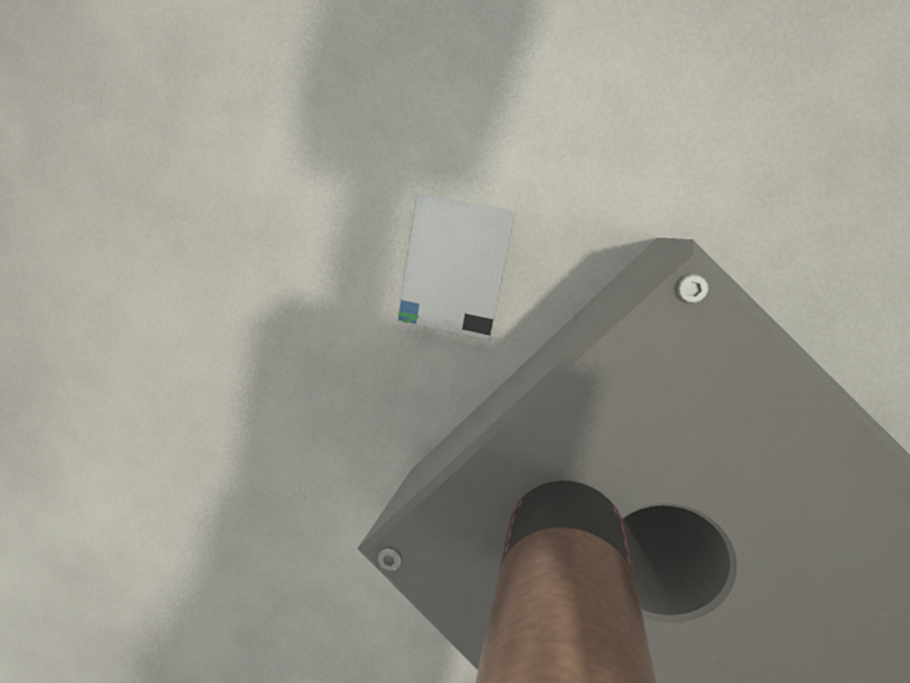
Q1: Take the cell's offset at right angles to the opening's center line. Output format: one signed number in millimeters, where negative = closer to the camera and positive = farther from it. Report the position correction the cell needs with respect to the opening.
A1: 7.0
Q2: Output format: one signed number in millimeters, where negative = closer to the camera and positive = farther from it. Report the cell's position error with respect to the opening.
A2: -7.0
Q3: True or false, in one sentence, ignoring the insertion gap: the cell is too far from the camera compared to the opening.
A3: False, it is not too far from the camera.
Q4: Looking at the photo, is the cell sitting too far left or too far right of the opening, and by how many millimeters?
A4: Too far left, 16.7 mm
